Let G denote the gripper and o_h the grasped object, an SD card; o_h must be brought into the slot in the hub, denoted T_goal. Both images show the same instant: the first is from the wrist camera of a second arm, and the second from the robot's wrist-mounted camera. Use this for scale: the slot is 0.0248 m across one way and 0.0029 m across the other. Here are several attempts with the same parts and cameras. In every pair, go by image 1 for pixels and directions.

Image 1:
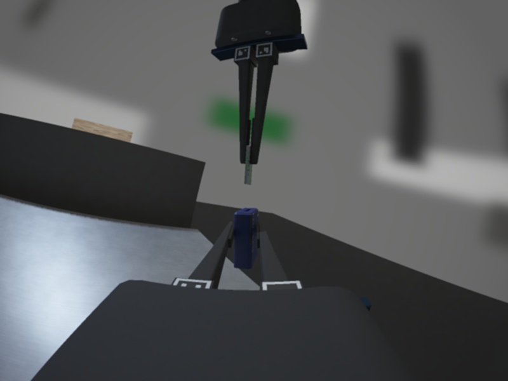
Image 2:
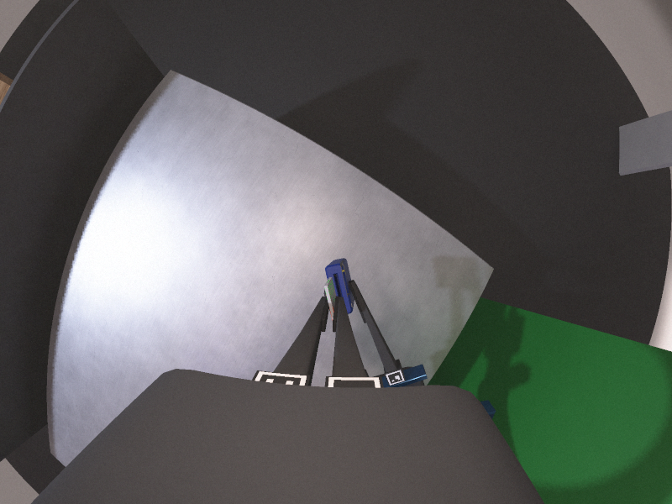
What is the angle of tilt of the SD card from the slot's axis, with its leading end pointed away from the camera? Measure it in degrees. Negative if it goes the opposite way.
1
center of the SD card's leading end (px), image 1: [247, 184]
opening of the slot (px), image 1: [247, 209]

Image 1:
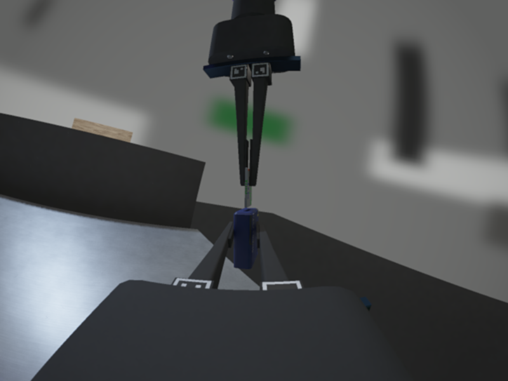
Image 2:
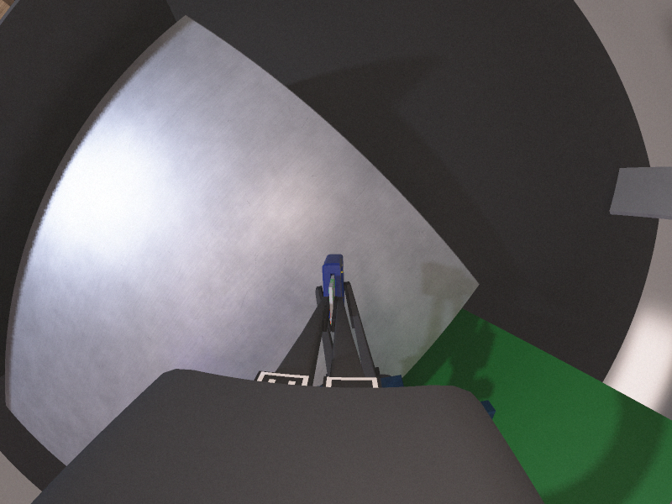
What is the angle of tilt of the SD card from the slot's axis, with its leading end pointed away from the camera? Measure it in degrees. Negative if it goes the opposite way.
0
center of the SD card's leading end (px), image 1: [248, 206]
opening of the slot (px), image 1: [247, 209]

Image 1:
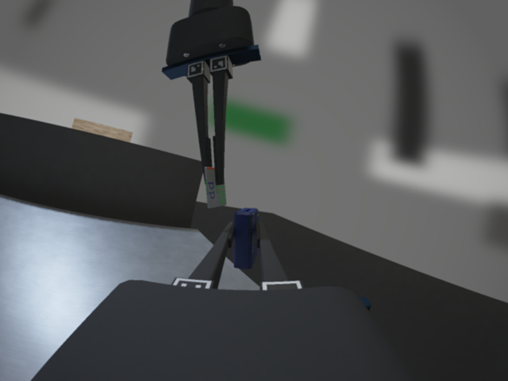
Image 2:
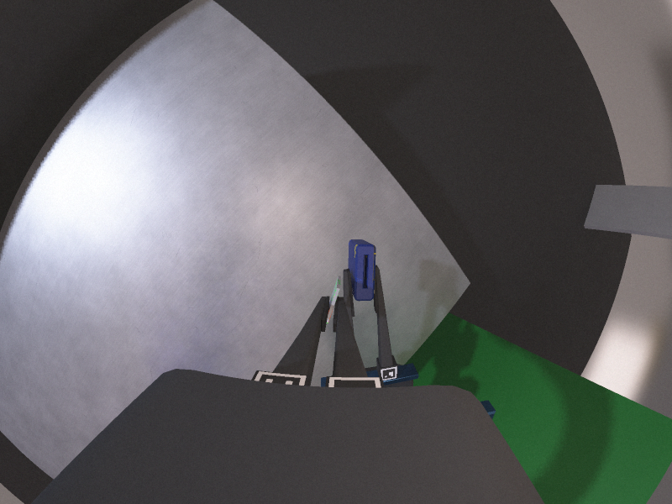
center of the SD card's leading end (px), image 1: [217, 206]
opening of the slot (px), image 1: [247, 209]

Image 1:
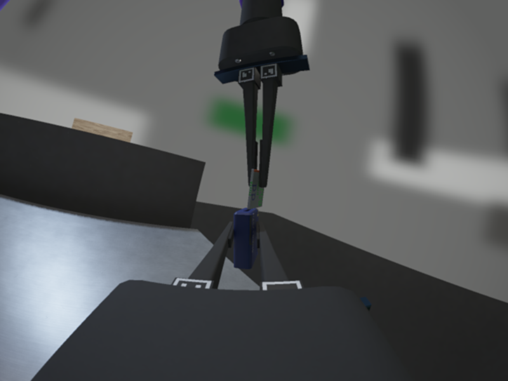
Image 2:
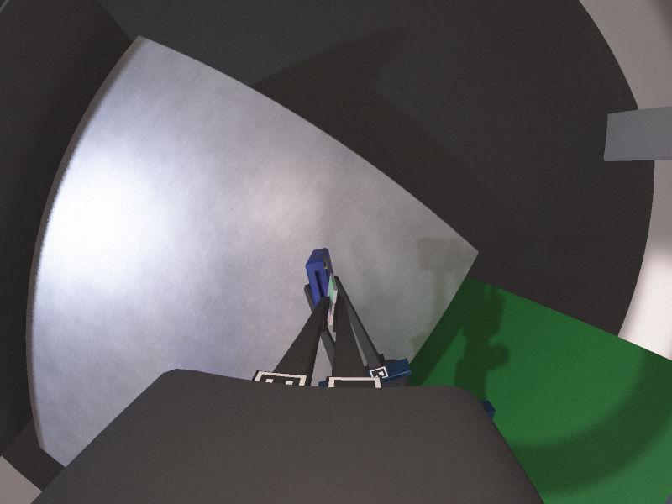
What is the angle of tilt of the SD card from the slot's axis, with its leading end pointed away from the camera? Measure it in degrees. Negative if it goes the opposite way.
5
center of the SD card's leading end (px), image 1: [254, 207]
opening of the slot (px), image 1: [247, 209]
